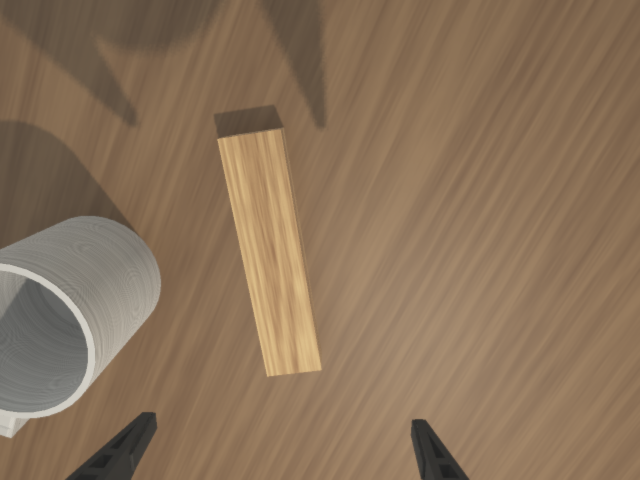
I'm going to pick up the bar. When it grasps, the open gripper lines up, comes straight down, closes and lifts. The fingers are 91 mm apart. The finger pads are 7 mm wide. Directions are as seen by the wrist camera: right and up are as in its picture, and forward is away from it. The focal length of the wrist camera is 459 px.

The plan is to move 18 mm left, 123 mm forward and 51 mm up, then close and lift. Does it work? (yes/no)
yes

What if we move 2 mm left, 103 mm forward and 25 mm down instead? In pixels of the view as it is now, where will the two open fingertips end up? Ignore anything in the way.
[215, 393] and [371, 397]

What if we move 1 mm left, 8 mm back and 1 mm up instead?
[143, 427] and [411, 434]

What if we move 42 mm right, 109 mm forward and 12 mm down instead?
[292, 368] and [445, 371]

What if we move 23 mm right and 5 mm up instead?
[220, 405] and [475, 412]

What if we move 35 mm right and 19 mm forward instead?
[261, 401] and [489, 407]

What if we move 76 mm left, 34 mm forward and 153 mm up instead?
[8, 36] and [217, 38]

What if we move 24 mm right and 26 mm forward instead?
[236, 395] and [457, 401]
